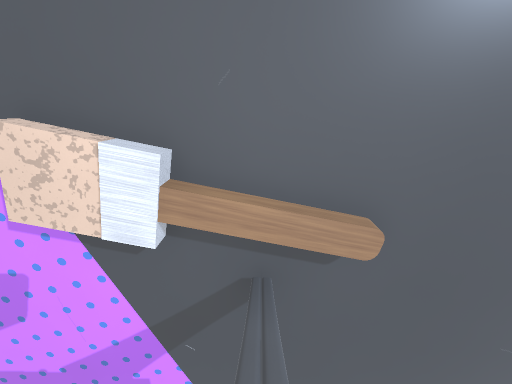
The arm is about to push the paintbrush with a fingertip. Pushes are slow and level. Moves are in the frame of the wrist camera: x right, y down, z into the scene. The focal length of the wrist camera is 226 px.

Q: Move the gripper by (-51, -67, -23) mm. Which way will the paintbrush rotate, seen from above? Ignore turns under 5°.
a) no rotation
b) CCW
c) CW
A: b
